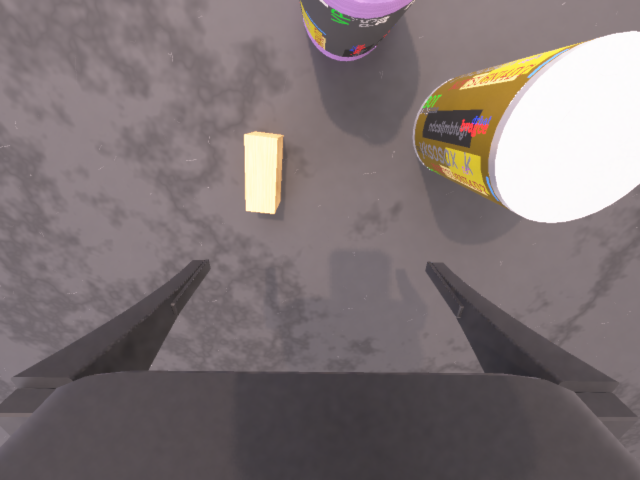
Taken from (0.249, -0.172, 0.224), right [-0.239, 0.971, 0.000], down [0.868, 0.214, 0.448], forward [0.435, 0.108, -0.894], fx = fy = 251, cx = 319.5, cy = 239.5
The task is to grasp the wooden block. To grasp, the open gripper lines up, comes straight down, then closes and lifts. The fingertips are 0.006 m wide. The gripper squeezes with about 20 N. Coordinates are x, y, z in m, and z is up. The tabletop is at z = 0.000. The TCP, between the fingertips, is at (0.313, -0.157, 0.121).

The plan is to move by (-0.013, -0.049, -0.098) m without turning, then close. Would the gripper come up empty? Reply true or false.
false
